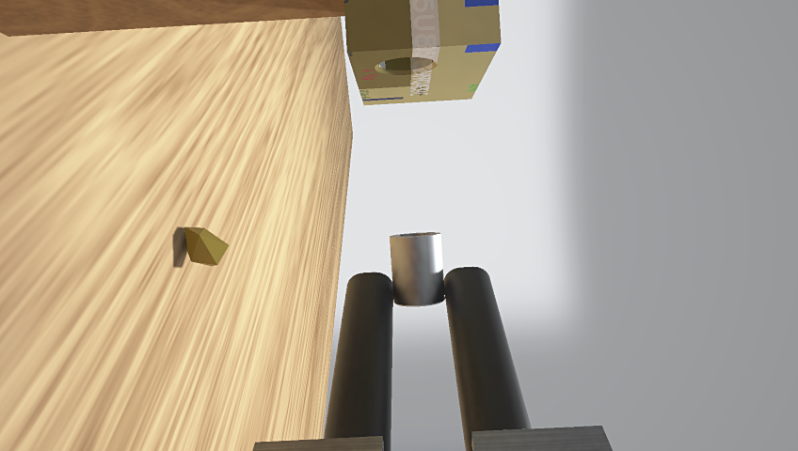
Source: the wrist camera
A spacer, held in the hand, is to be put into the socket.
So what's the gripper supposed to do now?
Swing the spacer's rear end 3.8° nearer to the camera, pivoting on its leading end. Shift the spacer 4 mm nearer to the camera. Then push it straight in.
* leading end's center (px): (415, 234)
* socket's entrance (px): (405, 66)
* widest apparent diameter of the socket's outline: 54 px
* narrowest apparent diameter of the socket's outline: 15 px
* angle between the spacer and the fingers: 67.7°
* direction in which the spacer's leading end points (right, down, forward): [-0.07, -1.00, -0.06]
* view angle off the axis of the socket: 74.3°
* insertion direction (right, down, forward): [-0.06, -1.00, 0.01]
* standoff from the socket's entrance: 44 mm
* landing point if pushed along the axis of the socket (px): (405, 71)
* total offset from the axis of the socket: 4 mm
